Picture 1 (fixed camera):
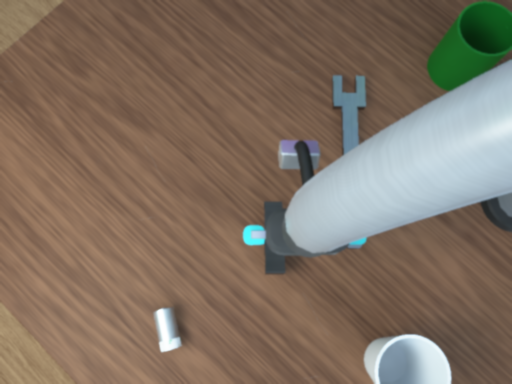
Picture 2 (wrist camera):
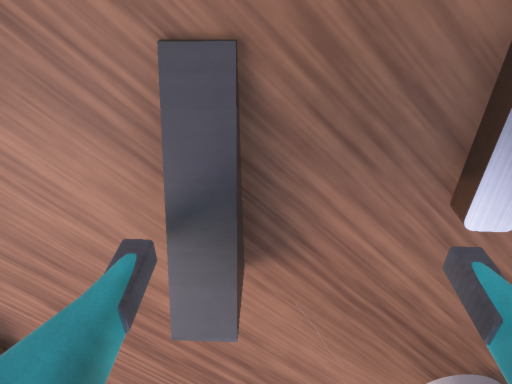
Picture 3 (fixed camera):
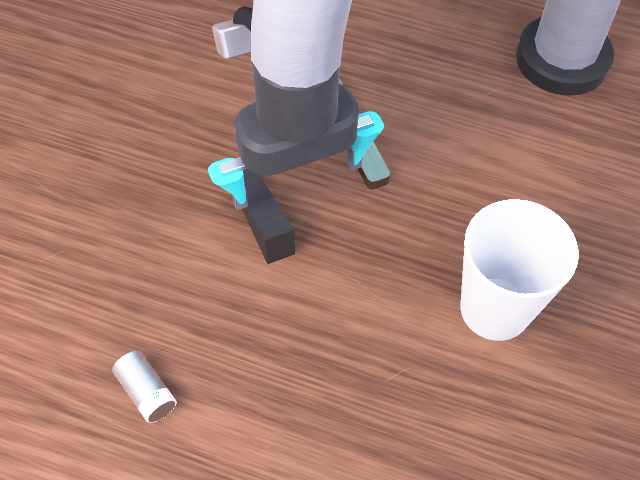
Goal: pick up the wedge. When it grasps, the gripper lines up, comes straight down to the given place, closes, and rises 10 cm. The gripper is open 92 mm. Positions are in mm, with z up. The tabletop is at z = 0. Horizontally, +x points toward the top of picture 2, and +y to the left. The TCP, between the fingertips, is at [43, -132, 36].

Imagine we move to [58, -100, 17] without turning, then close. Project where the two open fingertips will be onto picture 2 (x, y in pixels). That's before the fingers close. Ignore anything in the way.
[75, 179] and [339, 184]

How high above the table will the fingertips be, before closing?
17 mm

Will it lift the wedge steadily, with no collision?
Yes
